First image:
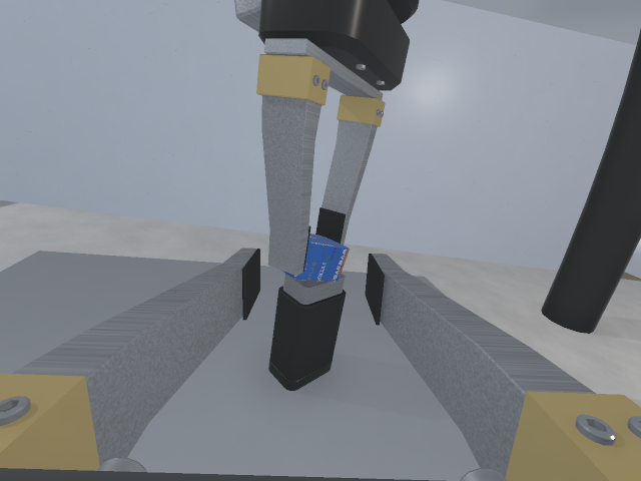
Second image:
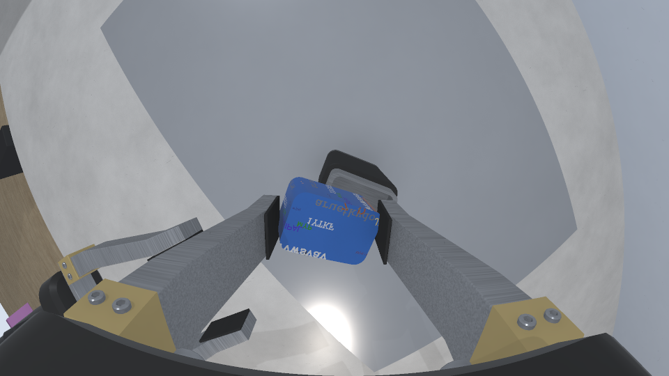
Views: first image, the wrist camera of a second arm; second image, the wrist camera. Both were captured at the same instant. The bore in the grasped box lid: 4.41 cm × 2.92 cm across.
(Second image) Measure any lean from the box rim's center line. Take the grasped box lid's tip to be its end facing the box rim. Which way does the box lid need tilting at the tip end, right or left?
Right
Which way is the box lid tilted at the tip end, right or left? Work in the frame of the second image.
Left
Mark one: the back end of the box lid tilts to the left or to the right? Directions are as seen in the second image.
right
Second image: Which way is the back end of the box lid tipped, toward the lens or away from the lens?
Away from the lens
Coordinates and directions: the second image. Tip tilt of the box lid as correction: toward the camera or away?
As correction, the tip should be tilted 6.1° away from the camera.
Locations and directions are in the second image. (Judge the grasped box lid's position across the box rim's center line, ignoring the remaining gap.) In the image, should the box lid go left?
No
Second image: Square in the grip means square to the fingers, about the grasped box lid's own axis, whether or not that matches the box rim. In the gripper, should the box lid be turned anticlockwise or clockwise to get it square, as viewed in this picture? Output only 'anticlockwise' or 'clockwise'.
anticlockwise
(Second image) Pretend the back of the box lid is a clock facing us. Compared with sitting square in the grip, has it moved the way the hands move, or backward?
It has moved the way the hands move, 18.6°.
